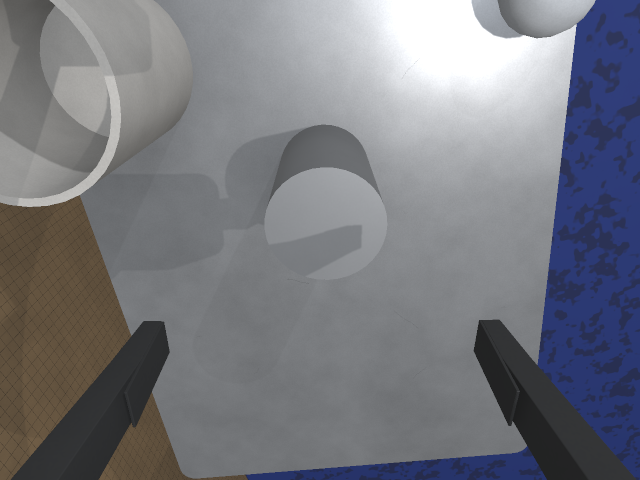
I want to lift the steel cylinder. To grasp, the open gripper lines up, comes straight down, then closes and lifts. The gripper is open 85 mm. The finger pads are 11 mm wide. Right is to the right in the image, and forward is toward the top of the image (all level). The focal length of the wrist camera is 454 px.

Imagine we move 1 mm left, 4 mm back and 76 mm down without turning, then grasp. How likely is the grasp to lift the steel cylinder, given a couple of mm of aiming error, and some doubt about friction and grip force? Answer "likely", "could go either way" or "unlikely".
unlikely
